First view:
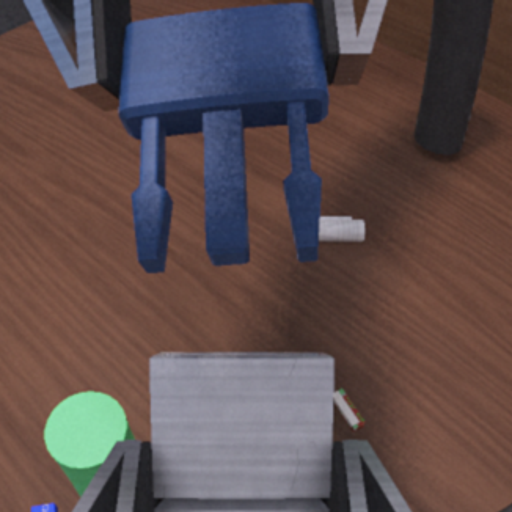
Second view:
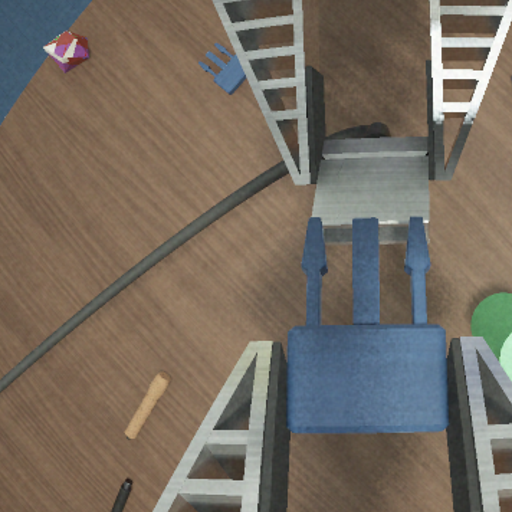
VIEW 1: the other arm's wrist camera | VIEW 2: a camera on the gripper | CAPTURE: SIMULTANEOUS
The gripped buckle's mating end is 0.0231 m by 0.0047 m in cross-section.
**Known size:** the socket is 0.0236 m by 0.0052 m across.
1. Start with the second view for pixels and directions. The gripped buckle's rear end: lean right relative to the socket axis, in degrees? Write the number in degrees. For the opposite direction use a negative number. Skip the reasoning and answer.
4
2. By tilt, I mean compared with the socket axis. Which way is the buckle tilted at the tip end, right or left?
Left
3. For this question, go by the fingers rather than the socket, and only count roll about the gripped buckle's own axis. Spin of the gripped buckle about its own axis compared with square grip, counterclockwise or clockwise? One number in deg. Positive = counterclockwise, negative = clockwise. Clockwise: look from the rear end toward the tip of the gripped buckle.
0
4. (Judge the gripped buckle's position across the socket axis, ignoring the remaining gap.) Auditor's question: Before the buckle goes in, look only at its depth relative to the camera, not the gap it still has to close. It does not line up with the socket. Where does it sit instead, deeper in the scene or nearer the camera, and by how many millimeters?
Nearer the camera, 19 mm
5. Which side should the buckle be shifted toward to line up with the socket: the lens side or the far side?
the far side
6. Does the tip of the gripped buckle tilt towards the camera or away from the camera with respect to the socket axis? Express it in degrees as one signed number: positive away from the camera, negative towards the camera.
-15
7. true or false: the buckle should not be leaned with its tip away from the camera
false
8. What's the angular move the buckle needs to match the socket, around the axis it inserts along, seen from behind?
6 degrees counterclockwise
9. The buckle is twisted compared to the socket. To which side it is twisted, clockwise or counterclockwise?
Clockwise
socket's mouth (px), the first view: x=241, y=353
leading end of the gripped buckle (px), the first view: x=228, y=259
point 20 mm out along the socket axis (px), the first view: x=241, y=221
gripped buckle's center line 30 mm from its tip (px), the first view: x=222, y=63
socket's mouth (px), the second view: x=370, y=234
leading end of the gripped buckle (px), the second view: x=365, y=221
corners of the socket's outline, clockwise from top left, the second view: x=318, y=228, x=422, y=226, x=423, y=240, x=322, y=242
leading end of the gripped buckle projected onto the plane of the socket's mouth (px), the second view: x=369, y=175
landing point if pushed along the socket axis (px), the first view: x=228, y=364
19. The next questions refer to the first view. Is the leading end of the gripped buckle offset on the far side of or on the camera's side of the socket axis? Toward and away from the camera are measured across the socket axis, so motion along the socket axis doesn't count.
camera's side
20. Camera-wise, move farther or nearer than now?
Farther
